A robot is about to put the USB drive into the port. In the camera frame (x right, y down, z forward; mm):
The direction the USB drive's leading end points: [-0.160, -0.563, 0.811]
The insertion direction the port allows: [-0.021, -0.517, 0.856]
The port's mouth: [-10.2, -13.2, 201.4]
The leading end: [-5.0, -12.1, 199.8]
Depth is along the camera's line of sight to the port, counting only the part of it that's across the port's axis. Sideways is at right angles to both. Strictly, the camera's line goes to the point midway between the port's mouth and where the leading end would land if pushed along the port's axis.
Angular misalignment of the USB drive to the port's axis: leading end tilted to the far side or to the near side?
Near side
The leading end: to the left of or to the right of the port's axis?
Right
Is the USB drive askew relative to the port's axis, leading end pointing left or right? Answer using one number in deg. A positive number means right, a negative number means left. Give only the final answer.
-8
